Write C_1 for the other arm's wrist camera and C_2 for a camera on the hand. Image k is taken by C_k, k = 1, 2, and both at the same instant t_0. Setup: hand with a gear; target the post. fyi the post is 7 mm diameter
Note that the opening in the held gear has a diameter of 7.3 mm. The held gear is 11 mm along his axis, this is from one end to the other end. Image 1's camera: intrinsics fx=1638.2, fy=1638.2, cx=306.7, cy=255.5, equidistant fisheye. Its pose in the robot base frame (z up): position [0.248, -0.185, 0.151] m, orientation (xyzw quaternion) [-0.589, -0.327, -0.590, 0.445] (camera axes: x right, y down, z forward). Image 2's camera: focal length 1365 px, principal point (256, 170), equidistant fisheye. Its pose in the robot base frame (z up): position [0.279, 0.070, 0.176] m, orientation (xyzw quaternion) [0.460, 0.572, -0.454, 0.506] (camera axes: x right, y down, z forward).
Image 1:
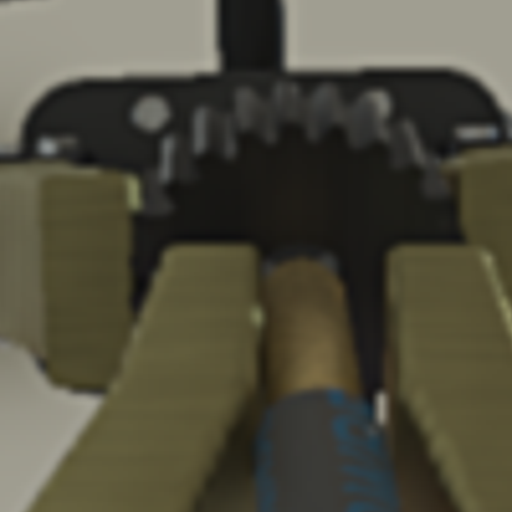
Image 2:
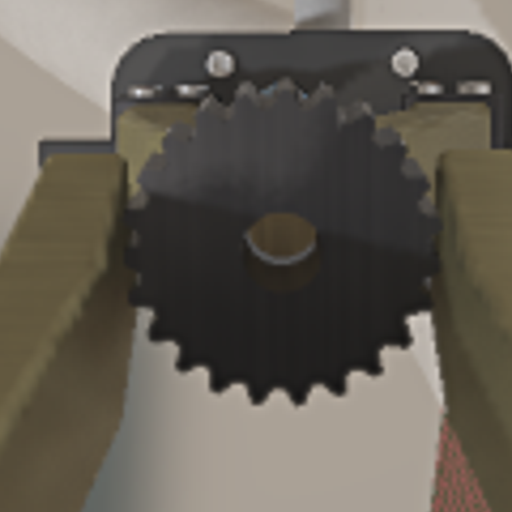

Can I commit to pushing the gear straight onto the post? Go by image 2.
Yes. It's lined up and straight, so slide it straight on.
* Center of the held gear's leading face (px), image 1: (300, 283)
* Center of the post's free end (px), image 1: (301, 298)
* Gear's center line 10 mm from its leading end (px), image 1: (294, 237)
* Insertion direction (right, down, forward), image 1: [0.06, 0.40, -0.91]
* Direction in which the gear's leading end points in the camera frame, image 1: [0.06, 0.40, -0.91]
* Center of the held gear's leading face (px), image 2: (282, 228)
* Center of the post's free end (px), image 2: (282, 223)
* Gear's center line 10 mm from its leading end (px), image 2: (282, 250)
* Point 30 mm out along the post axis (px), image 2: (283, 299)
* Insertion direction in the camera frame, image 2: [0.02, -0.16, 0.99]
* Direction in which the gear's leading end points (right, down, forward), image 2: [0.02, -0.16, 0.99]
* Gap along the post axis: 3 mm
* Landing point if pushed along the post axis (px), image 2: (281, 222)
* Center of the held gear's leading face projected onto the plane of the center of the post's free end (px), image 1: (301, 297)
